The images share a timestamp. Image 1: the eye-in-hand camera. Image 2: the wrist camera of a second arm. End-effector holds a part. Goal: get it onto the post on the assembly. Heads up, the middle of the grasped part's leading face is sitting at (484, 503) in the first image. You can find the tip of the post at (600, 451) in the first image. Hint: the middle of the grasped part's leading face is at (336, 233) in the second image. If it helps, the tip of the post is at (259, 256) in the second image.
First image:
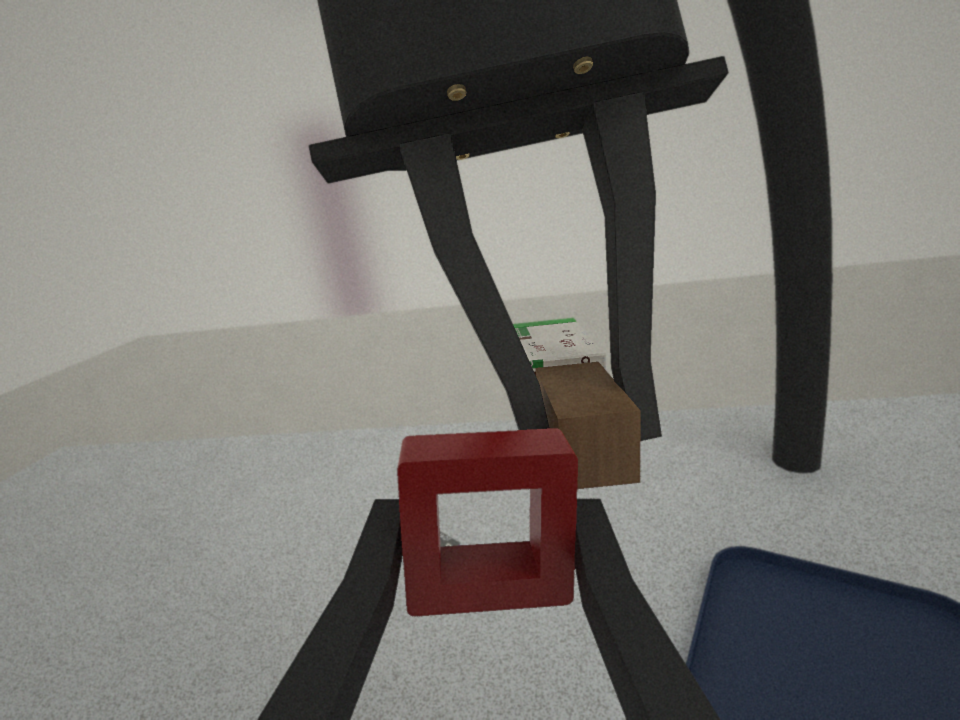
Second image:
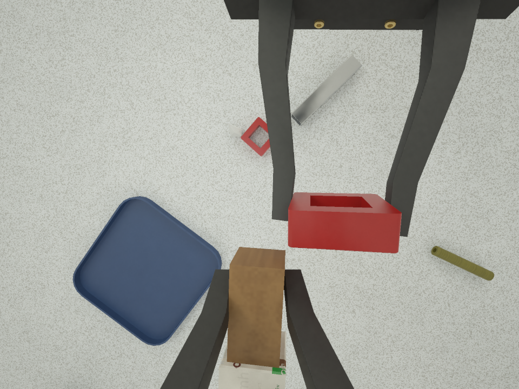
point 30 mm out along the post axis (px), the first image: (639, 522)
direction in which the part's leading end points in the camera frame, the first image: [-0.08, -0.25, 0.96]
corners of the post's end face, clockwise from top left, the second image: (239, 246), (285, 250), (284, 269), (229, 264)
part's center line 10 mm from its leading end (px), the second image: (337, 210)
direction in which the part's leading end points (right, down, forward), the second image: [0.01, 0.98, 0.18]
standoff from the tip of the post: 10.8 mm
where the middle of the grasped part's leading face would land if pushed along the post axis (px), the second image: (334, 258)
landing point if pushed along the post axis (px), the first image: (482, 479)
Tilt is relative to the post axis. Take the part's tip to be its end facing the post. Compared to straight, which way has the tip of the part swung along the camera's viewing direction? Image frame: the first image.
Away from the camera
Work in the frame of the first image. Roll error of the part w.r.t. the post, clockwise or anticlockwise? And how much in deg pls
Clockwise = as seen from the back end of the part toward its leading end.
5 degrees clockwise
